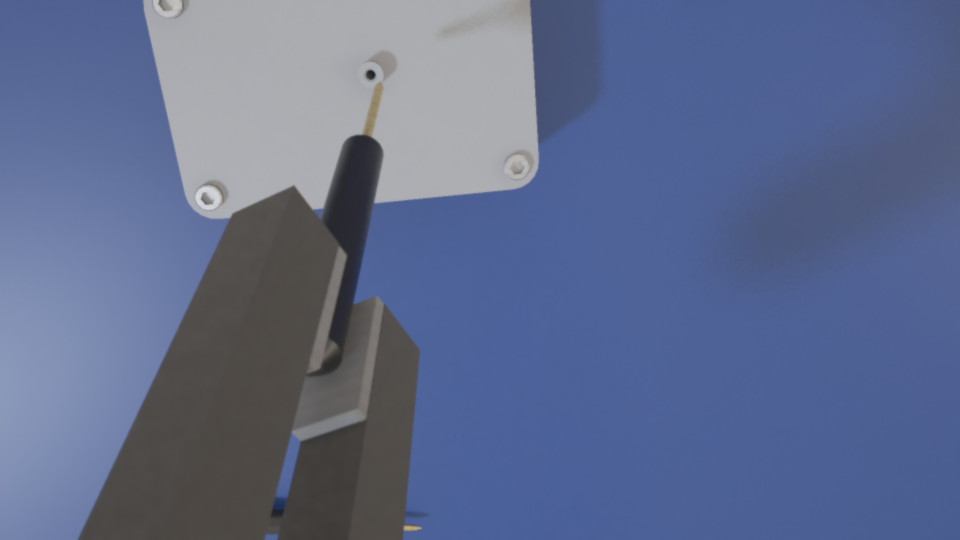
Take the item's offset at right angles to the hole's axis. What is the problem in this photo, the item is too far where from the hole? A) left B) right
B
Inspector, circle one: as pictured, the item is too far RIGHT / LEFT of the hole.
Right
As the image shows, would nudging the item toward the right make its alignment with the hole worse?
Yes
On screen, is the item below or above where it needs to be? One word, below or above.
below
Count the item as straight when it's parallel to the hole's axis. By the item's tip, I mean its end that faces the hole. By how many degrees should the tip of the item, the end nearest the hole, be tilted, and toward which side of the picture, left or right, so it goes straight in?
5° to the left
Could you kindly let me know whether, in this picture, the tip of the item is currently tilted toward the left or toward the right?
The tip is tilted toward the right.
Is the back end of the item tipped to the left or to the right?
left
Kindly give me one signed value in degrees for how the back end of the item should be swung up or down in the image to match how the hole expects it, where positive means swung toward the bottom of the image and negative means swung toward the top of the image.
-20°
